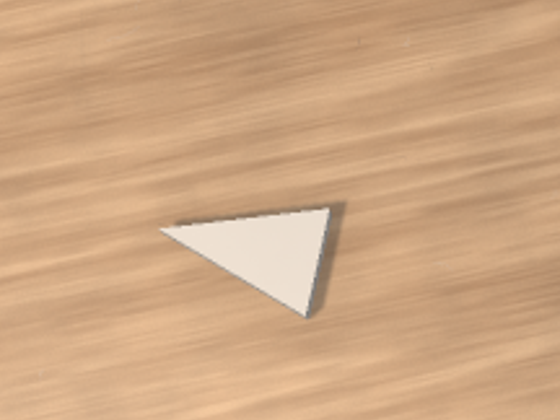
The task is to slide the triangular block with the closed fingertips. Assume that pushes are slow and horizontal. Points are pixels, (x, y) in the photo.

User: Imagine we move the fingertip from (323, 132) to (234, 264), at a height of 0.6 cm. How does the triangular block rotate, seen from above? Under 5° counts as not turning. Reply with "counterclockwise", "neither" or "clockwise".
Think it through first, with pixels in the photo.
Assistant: In the photo, it goes mostly down.
The center of mass is at (266, 254).
The push's line passes left of the center of mass.
Pushing down, left of the center of mass, turns it counterclockwise.
Answer: counterclockwise
